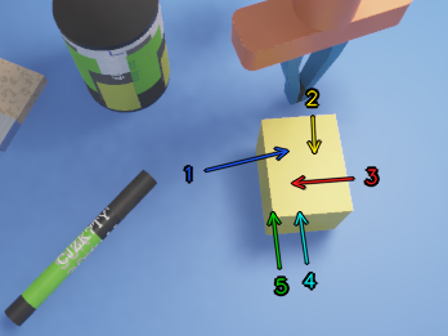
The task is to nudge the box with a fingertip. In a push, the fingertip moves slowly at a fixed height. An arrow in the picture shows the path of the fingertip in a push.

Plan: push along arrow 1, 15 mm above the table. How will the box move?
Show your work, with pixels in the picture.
The push goes from [205, 170] to [286, 151].
In the picture, it goes mostly right.
The center of mass is at [299, 176]. Projected to the push's height, it's at [296, 182].
The push's line passes above the center of mass.
Pushing right, above the center of mass, turns it clockwise.
Answer: It slides, and turns clockwise by about 40° (seen from above).
